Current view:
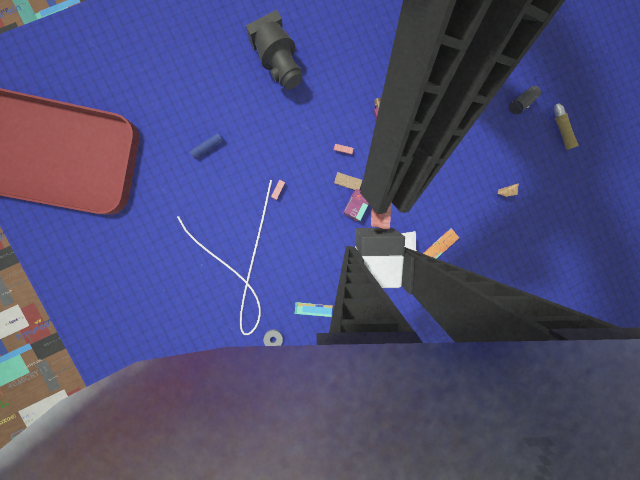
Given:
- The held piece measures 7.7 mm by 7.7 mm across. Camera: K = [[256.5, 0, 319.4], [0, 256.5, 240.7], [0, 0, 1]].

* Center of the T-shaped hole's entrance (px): (378, 231)
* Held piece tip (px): (382, 227)
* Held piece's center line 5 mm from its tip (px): (383, 216)
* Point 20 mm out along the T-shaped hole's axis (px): (381, 187)
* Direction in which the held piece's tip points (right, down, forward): [-0.01, 0.97, 0.24]
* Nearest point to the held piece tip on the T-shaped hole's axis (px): (378, 226)
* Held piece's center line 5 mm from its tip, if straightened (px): (382, 216)
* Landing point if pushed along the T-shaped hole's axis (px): (382, 233)
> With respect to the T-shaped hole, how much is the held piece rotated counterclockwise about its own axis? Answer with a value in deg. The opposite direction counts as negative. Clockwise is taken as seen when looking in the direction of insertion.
12.9
